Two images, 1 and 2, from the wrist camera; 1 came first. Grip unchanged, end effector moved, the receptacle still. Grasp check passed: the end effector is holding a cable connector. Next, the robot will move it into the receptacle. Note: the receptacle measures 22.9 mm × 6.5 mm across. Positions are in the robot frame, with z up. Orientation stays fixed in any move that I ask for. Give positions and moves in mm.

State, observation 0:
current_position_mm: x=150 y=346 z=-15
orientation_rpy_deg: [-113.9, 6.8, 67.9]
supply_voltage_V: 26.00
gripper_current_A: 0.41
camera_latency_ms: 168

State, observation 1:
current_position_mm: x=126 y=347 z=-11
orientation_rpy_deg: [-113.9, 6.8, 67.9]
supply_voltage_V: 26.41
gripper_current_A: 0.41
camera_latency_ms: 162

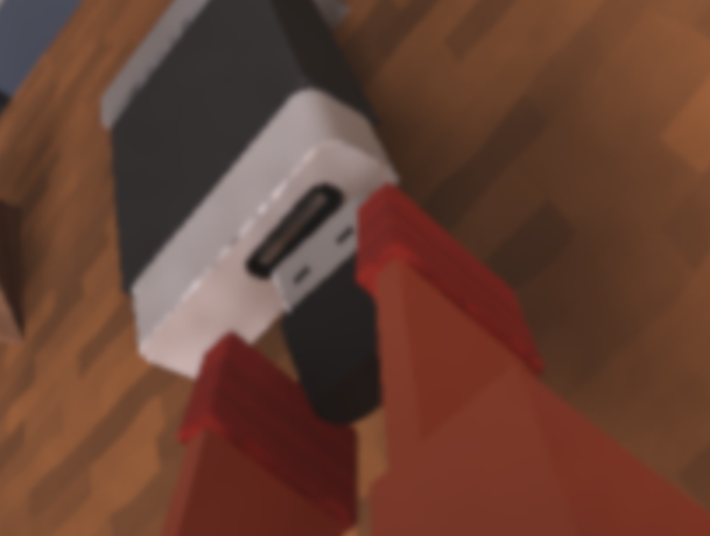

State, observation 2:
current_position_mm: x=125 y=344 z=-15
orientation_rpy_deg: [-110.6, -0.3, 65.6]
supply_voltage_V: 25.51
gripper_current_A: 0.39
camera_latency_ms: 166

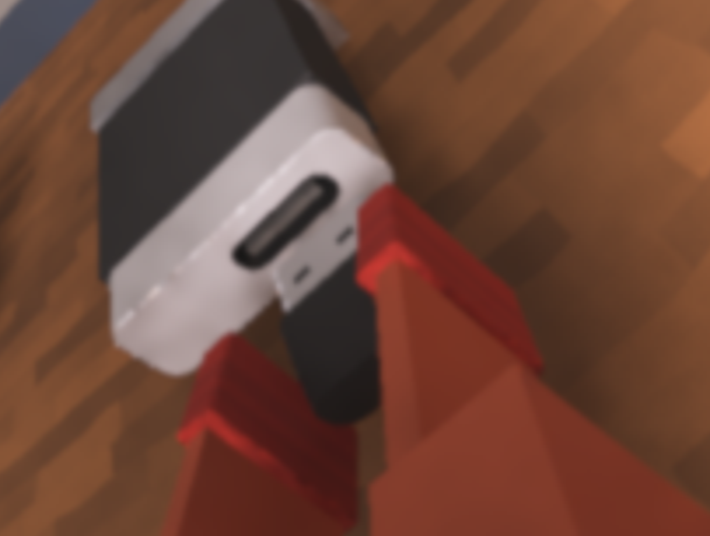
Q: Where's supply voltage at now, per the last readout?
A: 25.51 V

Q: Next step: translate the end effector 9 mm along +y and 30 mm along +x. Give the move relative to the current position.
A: x=30 y=9 z=0
